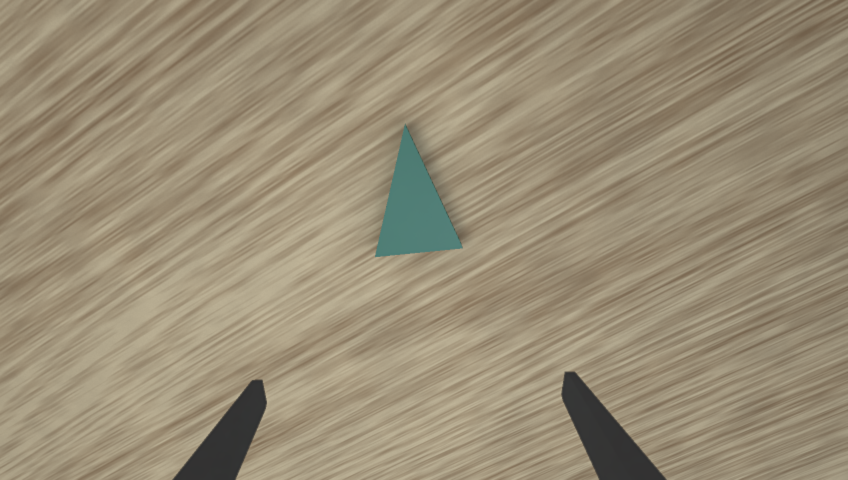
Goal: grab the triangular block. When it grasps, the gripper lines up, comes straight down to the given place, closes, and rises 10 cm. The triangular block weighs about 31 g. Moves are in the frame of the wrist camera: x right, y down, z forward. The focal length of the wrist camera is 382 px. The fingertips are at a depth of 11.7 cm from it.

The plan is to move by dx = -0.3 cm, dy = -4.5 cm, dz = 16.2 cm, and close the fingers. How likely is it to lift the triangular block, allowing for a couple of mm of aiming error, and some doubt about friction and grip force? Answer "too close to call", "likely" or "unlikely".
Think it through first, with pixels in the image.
Open fingertips: (353, 240) and (478, 238)
Their height above the table: 0.4 cm
Way in: clear.
The fingers overlap it by 0.8 cm from their tips.
Width at the pads: 6.1 cm
Once gripped, the pads press on it about 10° from head-on.
Weight: about 31 g
Center of mass: (414, 210), 2.4 cm horizontally from the middle of where it's gripped
The pads can hold that.
Answer: likely

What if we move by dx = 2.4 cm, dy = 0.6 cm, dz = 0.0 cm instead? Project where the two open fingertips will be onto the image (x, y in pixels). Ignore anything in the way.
(345, 411) and (641, 403)

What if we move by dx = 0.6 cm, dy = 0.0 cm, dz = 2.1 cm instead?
(305, 367) and (557, 361)
